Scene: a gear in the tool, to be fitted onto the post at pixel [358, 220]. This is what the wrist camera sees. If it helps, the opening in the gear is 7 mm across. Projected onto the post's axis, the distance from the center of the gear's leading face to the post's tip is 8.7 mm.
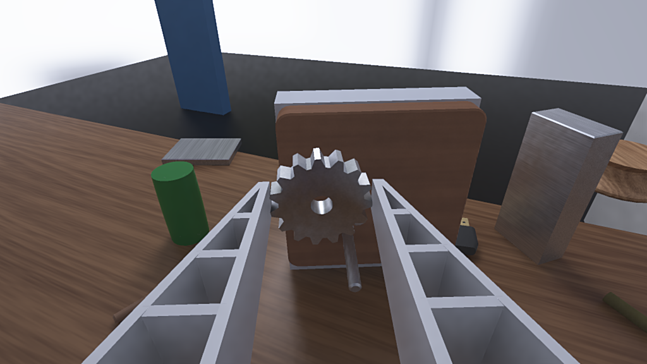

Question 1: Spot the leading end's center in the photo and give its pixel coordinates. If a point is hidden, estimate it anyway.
(320, 192)
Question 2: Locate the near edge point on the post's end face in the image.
(358, 216)
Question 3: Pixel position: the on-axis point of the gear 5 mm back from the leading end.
(321, 201)
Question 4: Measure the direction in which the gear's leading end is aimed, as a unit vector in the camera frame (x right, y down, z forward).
[-0.08, -0.52, 0.85]
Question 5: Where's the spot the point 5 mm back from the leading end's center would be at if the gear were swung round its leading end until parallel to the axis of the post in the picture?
(320, 201)
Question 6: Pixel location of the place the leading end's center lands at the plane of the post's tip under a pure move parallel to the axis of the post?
(319, 179)
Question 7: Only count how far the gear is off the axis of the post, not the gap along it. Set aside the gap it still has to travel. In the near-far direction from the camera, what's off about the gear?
It's too near the camera.
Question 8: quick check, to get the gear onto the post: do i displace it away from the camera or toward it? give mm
away from the camera, 21.3 mm
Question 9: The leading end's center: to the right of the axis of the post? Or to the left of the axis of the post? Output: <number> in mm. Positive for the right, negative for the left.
-12.5
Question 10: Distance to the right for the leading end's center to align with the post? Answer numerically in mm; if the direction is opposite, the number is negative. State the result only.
12.5
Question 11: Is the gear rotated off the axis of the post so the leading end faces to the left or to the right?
left
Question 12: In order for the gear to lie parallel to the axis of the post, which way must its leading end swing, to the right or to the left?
right
